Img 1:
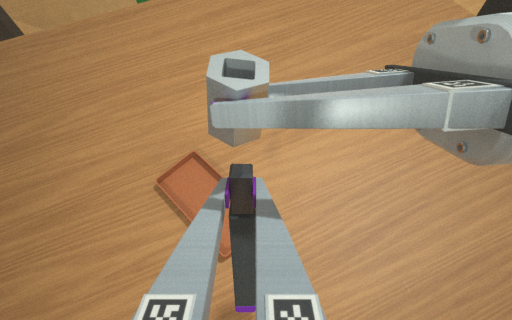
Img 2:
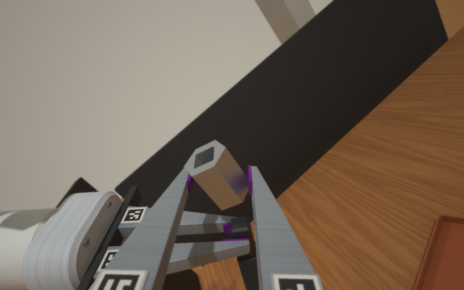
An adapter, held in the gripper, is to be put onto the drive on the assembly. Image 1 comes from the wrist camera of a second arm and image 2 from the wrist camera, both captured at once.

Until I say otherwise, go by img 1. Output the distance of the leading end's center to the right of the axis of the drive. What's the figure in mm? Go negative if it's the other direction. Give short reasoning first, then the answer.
Leading end at (235, 126), drive at (241, 168)
Gap along the axis ≈ 25.5 mm
Pushed straight on, it lands at (237, 168)
Its miss has a component of 3.8 px to the left
Scale that way ≈ 1.86 px/mm
Offset = 3.8 / 1.86 = 2.0 mm
So: -2.0
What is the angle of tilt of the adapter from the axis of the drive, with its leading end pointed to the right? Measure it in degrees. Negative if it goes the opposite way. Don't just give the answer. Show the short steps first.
Leading end at (235, 126)
30 mm back along its center line: (238, 74)
If it were straight, that would be at (232, 64)
The difference has a component of 5.7 px to the right
At about 2.38 px/mm, that's 5.7 / 2.38 = 2.4 mm
Its tail end leans asin(2.4 / 30) = 5° that way, so its leading end points to the left
So: -5
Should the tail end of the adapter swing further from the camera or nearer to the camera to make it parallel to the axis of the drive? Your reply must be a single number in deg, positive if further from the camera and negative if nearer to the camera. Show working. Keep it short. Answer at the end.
If it were straight, the adapter would be seen about 63° from end-on
It's seen about 45° from end-on
Its tail end leans 63 - 45 = 18° nearer to the camera, so its leading end points further from the camera
So: +18
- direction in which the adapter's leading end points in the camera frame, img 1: [-0.10, 0.62, 0.78]
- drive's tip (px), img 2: (239, 222)
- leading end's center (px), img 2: (231, 191)
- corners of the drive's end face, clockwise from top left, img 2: (231, 217), (246, 215), (247, 227), (231, 229)
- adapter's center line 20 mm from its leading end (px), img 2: (215, 171)
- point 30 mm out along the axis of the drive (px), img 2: (230, 188)
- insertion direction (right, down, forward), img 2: [0.20, 0.85, 0.49]
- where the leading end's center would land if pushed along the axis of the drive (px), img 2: (239, 220)
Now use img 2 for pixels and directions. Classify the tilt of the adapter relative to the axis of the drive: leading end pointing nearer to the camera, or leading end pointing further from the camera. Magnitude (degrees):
3 degrees further
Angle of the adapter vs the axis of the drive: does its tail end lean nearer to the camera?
yes
